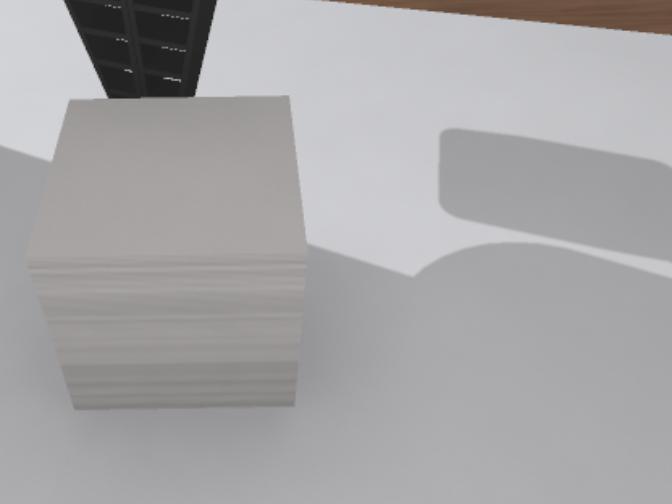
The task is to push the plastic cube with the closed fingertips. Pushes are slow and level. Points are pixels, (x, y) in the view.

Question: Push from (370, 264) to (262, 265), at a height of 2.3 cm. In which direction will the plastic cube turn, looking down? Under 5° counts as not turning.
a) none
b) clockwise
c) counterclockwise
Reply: a
